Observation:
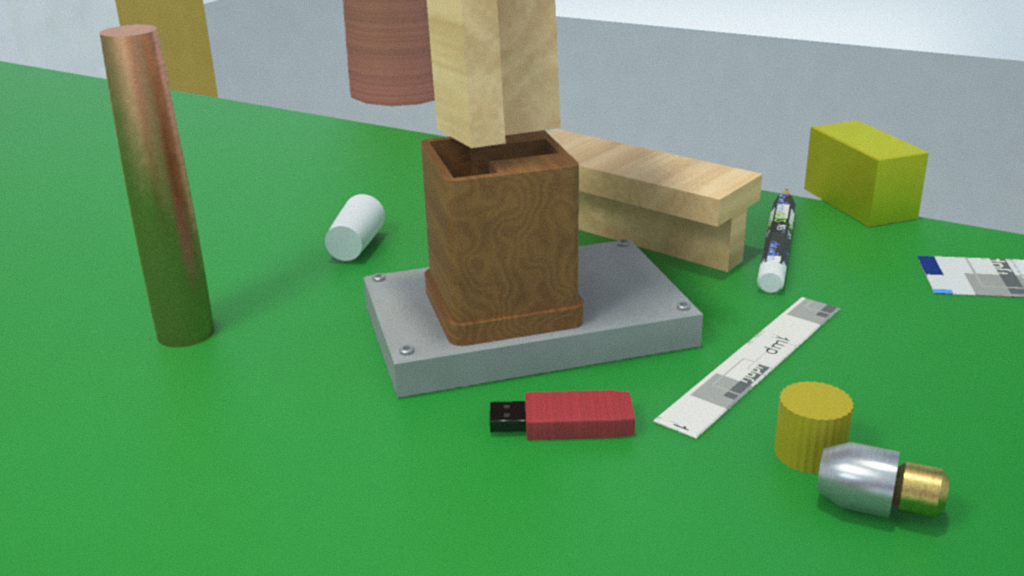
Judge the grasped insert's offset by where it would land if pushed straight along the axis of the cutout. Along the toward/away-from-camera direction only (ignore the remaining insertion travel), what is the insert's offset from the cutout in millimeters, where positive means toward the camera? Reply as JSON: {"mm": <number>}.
{"mm": -3}
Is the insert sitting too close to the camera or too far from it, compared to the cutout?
Too far
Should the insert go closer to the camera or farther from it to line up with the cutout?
Closer
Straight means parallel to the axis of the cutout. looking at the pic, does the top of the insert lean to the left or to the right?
left
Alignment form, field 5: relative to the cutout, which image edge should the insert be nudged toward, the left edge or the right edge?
Left edge
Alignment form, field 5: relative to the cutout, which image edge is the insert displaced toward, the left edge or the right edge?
Right edge
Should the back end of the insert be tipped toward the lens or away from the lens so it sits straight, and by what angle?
Toward the lens, 6°
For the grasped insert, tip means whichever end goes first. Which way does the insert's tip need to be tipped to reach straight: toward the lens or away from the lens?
Away from the lens, by 6°.
